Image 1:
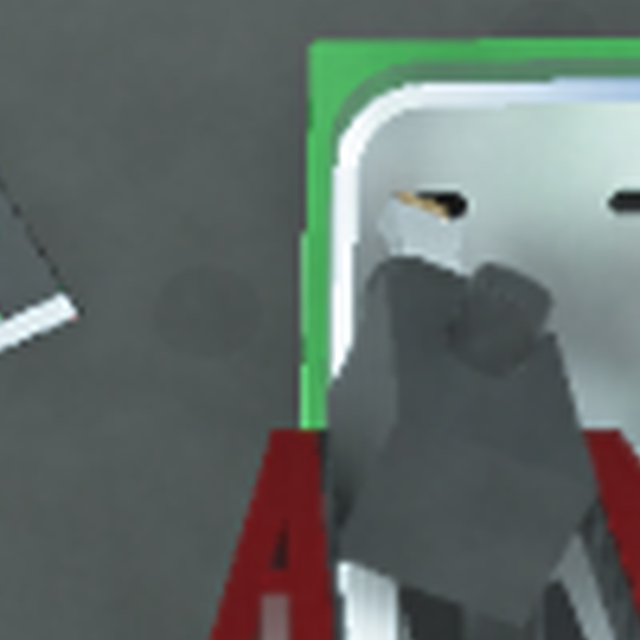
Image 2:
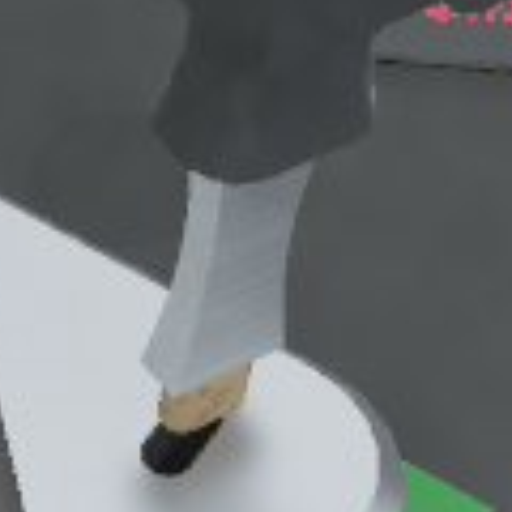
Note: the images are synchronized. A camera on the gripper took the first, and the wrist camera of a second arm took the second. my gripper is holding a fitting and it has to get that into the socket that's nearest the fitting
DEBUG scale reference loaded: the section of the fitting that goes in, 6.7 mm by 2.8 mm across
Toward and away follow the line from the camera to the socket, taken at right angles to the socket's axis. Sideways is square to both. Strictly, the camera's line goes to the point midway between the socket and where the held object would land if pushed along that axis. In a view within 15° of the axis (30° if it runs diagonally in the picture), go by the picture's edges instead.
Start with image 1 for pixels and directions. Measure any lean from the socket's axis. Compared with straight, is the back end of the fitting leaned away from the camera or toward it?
Toward the camera

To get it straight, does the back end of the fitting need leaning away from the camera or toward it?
Away from the camera

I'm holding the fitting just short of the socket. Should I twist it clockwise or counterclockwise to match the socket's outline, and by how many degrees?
Counterclockwise, 22 degrees.

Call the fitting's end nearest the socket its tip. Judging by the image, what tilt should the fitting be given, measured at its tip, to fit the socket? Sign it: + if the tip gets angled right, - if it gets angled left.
-5°

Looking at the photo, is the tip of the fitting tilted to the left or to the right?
To the right.

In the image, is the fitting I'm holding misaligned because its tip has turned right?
Yes

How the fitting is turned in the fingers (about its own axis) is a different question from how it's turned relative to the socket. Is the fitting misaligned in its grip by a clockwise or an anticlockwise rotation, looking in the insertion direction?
Clockwise

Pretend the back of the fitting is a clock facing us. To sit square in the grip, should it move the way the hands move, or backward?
It should move backward, 22°.

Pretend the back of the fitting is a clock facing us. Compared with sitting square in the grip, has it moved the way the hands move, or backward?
It has moved the way the hands move, 22°.

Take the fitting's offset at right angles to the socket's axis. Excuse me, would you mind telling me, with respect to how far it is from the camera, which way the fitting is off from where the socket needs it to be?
Too near the camera

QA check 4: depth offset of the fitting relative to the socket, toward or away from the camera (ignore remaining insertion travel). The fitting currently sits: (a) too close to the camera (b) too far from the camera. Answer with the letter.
a

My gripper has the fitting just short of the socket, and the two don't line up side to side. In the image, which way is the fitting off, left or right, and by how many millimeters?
Left, 2.1 mm

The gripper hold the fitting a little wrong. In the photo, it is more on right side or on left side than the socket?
Left side

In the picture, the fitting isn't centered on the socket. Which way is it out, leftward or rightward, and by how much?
Leftward, 2.1 mm
